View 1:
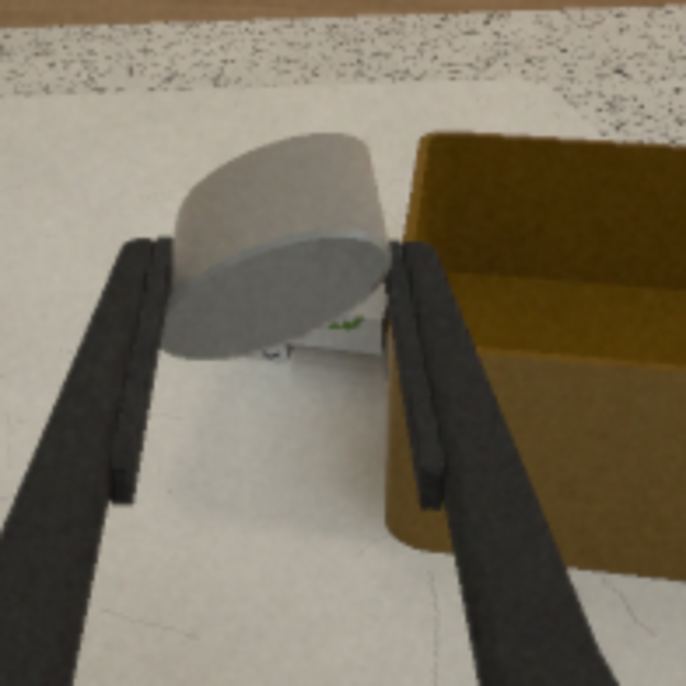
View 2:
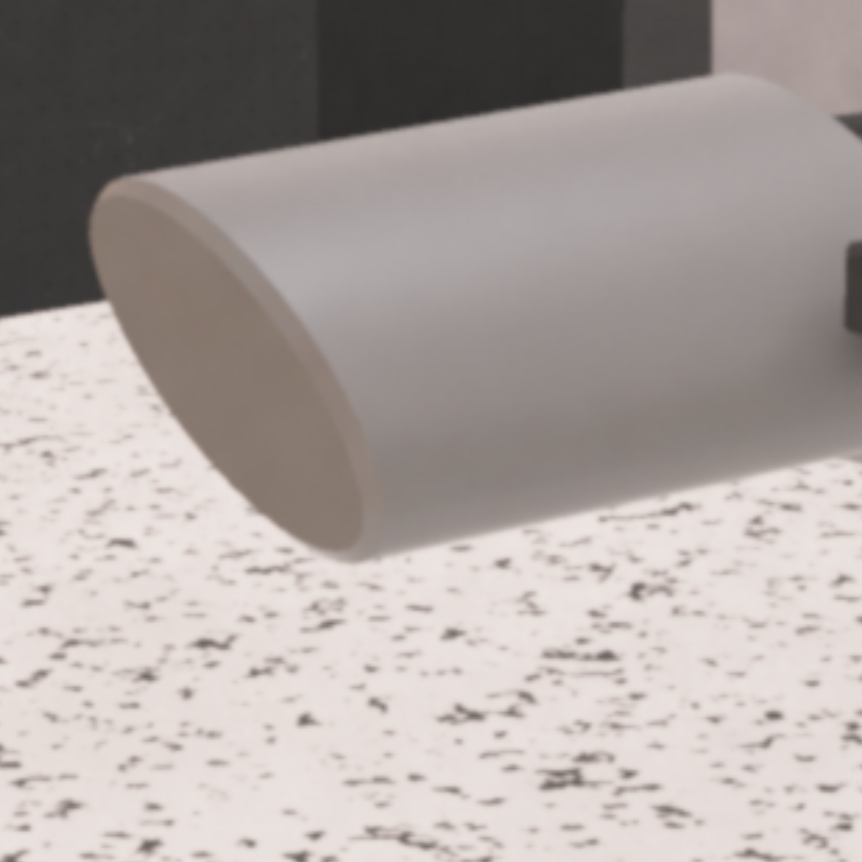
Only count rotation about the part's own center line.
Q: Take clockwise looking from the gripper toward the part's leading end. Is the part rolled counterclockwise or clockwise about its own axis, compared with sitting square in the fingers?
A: counterclockwise
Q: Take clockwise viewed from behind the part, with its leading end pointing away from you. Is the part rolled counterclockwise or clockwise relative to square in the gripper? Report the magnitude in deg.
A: 23 degrees counterclockwise
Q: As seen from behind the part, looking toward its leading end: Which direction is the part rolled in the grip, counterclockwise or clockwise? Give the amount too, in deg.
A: 23 degrees counterclockwise
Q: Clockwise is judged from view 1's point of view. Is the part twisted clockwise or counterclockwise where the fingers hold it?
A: counterclockwise
